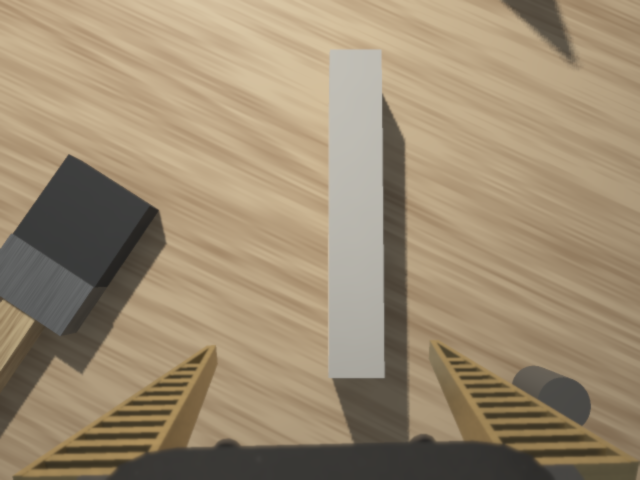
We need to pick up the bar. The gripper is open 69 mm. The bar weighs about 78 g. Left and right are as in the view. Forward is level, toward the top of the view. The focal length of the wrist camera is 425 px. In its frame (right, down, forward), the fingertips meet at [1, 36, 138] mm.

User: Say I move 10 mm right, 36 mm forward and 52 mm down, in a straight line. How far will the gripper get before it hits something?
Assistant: All the way

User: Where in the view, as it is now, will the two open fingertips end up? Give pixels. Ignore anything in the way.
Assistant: [268, 253] and [419, 249]

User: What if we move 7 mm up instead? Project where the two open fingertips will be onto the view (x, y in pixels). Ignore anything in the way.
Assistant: [211, 358] and [435, 353]

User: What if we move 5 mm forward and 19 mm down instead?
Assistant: [229, 331] and [415, 327]

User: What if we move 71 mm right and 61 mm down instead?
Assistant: [400, 332] and [548, 328]

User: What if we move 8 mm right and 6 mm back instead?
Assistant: [239, 372] and [452, 367]
